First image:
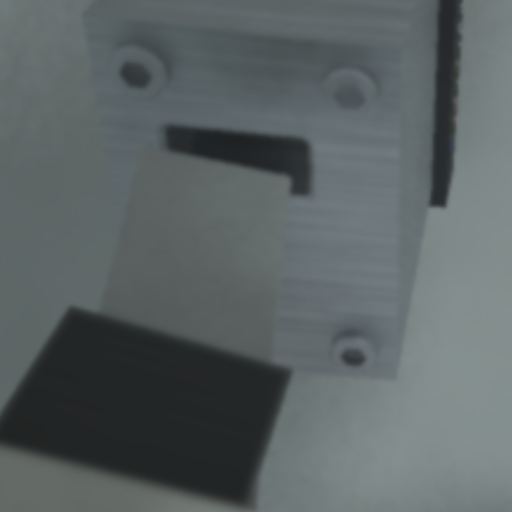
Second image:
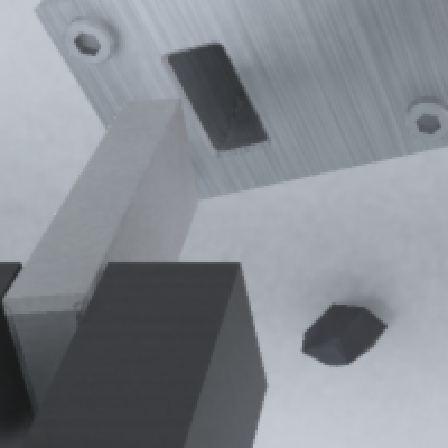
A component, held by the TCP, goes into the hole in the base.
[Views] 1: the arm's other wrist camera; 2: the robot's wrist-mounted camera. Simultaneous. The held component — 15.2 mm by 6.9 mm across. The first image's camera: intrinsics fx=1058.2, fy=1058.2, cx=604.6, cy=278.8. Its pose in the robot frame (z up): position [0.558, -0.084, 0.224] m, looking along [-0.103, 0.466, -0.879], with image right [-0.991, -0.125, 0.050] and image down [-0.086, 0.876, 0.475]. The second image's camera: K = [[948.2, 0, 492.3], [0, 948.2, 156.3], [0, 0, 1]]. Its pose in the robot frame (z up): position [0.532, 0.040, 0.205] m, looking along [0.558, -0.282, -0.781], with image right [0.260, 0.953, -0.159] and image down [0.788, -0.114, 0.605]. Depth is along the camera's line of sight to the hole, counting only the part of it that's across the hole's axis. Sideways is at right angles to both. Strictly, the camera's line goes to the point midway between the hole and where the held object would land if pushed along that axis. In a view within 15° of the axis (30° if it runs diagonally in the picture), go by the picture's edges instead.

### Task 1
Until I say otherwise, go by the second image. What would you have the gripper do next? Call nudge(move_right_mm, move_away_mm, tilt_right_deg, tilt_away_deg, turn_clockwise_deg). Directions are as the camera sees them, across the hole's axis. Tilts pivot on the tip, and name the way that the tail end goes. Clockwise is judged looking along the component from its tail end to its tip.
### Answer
nudge(3.4, -3.0, -1, 11, -15)
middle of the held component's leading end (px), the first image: (214,179)
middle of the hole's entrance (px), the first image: (237,164)
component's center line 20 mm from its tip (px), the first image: (189,318)
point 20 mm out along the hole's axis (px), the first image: (190,265)
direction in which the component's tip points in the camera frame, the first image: [-0.13, -0.72, 0.68]
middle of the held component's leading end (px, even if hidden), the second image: (164,150)
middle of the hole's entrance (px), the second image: (217,102)
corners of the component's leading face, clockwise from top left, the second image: (130,100), (179,98), (196,198), (149,200)
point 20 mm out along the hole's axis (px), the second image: (176,191)
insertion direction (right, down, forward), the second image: [0.01, -0.58, 0.81]
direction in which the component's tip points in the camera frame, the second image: [-0.11, -0.44, 0.89]
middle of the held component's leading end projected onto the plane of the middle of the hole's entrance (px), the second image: (186,107)
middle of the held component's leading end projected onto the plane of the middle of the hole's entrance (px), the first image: (238,131)
